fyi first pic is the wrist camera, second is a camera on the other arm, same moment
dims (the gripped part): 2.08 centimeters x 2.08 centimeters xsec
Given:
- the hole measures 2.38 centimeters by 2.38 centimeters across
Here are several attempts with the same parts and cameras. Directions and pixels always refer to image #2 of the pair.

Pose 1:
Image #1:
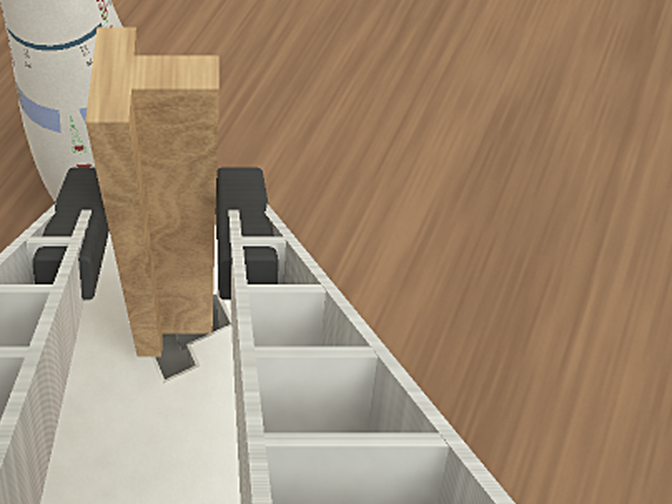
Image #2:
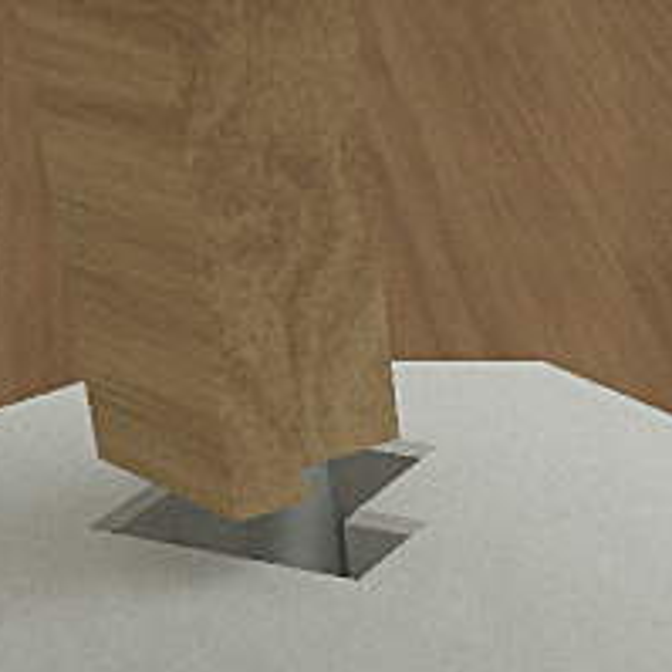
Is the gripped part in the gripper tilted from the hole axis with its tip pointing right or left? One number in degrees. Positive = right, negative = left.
-0.4

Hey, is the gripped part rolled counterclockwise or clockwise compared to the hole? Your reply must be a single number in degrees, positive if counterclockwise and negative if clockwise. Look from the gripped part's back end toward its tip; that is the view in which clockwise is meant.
-24.0

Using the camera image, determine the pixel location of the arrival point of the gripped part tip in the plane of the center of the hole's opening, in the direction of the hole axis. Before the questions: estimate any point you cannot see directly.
(280, 503)

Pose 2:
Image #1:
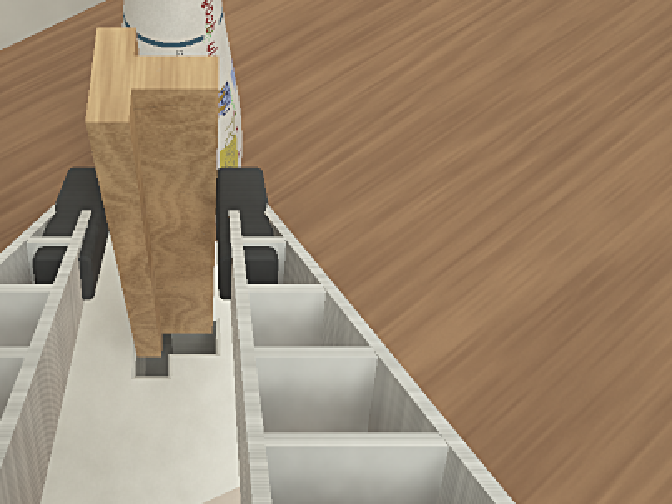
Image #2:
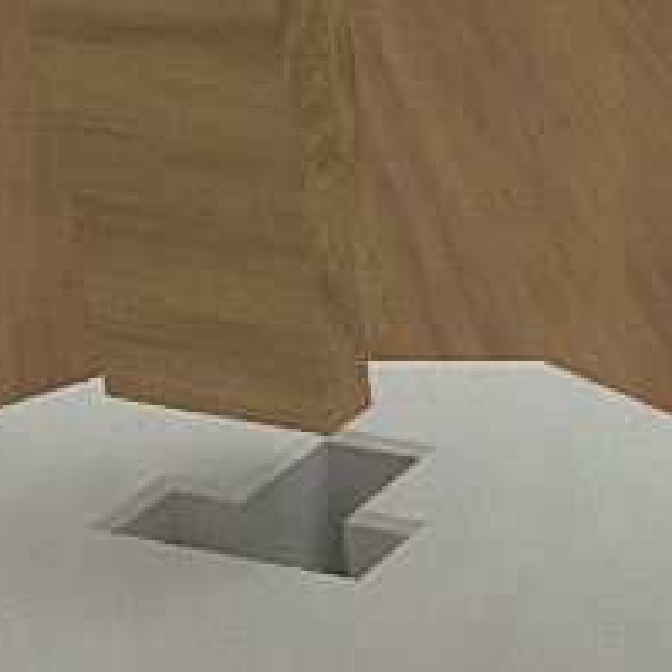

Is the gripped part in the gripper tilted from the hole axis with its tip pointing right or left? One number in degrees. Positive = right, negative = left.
0.0

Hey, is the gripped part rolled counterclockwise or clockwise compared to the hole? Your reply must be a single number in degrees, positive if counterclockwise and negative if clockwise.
0.0

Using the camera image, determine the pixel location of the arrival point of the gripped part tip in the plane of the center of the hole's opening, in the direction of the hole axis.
(303, 491)

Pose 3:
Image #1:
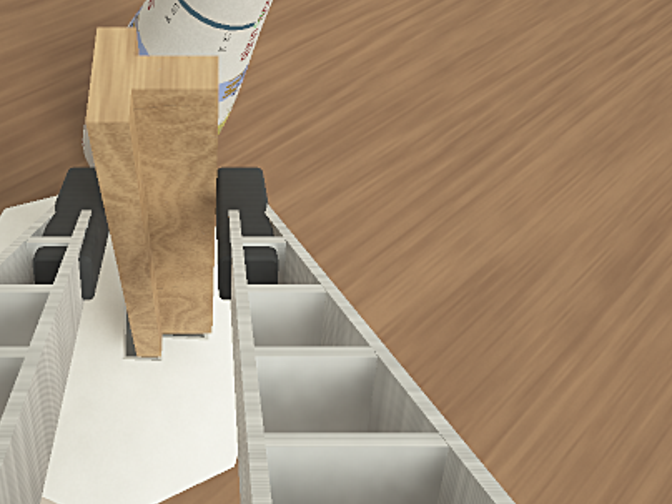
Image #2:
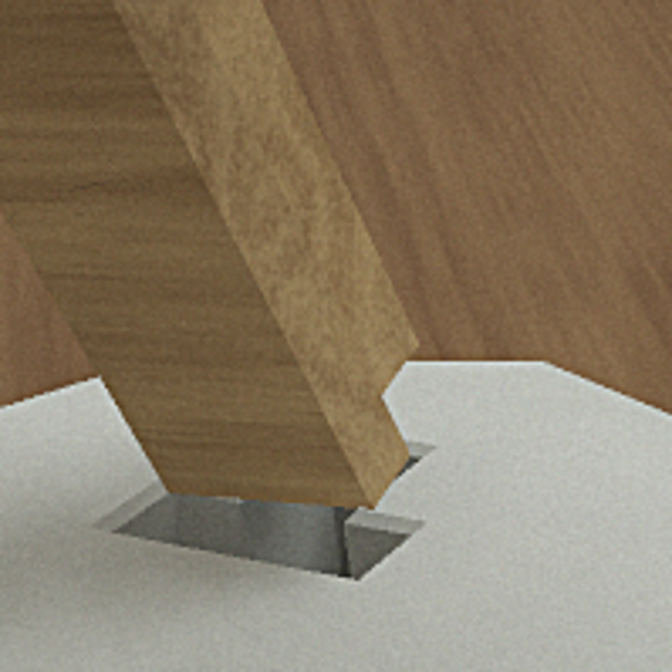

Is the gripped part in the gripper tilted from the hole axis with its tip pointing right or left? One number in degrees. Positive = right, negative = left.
16.9

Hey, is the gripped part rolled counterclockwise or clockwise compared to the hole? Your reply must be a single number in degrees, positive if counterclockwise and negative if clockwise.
-2.2

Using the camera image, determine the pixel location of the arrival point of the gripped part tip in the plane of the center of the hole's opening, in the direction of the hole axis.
(338, 494)

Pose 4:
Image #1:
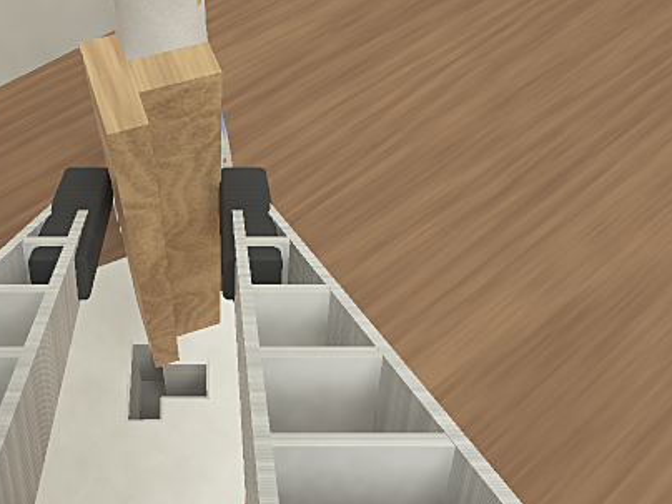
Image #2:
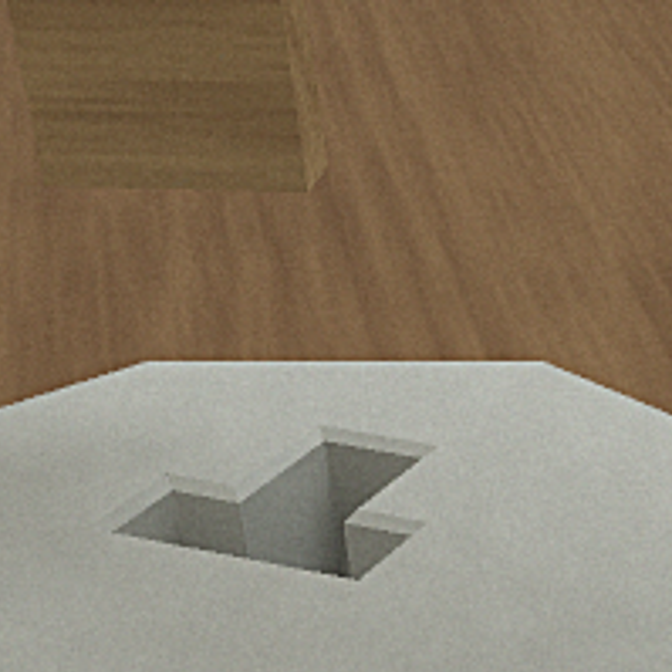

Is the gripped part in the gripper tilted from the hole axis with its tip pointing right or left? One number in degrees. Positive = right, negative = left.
0.6

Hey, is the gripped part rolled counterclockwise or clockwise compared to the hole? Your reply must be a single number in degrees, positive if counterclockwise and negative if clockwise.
17.7

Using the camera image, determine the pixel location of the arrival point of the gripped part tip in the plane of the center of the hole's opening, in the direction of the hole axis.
(259, 457)

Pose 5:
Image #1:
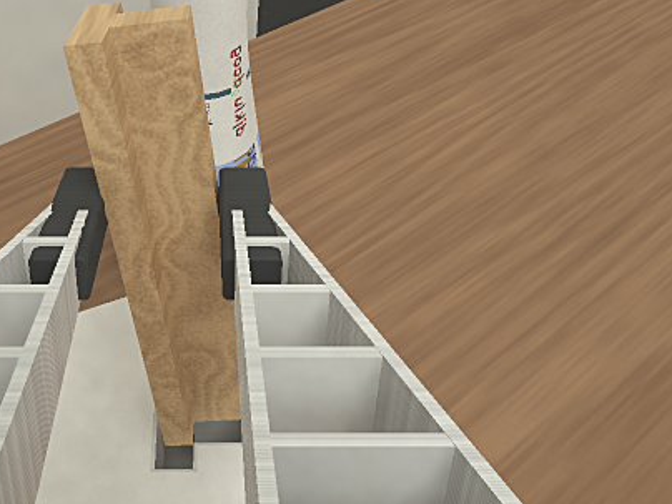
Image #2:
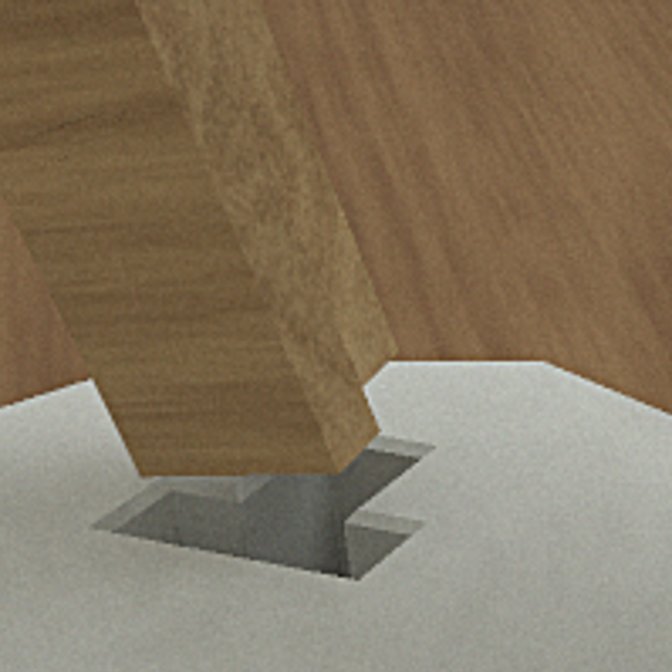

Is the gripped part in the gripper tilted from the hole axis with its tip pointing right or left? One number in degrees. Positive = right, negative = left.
14.7

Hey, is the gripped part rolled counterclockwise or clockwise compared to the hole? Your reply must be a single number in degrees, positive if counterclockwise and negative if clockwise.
-2.2

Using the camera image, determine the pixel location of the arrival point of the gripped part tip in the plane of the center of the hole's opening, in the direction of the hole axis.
(313, 483)
